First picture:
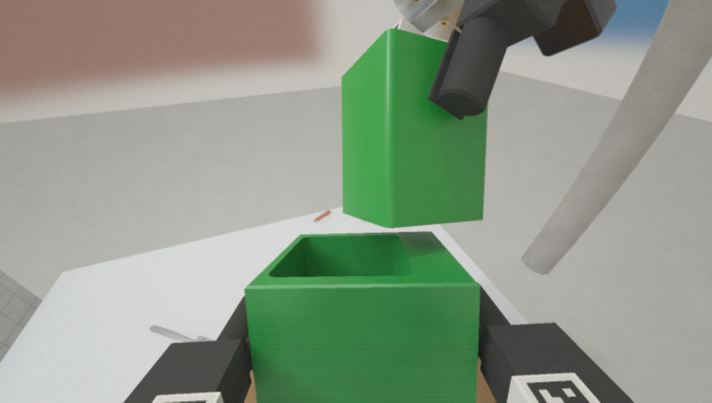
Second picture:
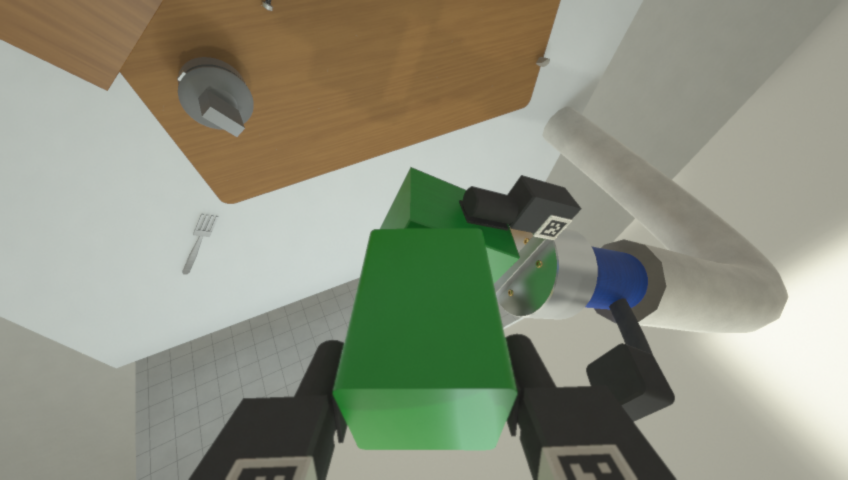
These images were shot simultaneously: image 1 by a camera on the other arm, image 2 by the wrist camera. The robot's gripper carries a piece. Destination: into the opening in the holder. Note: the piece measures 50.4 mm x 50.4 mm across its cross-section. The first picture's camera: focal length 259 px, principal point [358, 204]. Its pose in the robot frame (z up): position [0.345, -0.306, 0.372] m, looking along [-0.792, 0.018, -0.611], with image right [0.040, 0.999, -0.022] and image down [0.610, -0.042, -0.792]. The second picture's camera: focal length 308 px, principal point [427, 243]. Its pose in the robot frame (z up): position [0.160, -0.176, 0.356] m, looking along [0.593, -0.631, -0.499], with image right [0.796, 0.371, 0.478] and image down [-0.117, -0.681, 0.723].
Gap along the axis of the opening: 12 mm
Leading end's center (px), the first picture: [406, 215]
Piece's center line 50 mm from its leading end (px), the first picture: [407, 111]
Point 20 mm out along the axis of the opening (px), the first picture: [343, 207]

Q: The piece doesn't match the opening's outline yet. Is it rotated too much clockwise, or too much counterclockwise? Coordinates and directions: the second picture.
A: It's rotated too much counterclockwise.

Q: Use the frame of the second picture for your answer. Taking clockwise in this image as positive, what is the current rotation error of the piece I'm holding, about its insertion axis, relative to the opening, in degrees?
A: -27°

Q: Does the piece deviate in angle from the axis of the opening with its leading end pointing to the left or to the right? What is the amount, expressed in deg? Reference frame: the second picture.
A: Right, 2°

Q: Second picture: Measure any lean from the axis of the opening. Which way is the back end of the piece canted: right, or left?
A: It's canted left.
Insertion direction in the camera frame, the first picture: [0.04, 0.99, 0.15]
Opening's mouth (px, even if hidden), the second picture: [428, 290]
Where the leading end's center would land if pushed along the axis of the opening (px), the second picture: [426, 251]

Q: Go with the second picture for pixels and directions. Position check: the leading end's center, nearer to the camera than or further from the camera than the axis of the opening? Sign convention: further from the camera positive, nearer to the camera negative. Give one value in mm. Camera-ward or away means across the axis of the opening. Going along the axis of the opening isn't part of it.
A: -33

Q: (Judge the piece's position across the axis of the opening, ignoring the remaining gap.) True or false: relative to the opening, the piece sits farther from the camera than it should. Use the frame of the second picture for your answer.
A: False
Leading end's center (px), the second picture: [426, 269]
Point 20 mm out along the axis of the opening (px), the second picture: [429, 319]
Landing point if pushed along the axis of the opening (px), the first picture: [406, 239]
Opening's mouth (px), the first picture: [345, 251]
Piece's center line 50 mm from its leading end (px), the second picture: [426, 365]

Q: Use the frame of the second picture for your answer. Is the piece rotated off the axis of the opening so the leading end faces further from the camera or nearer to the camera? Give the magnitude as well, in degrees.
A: Further, 3°

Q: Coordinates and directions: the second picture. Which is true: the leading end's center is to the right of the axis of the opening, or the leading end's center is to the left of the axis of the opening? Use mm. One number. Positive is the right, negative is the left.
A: -1

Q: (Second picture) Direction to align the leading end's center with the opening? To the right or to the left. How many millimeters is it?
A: Right, 1 mm
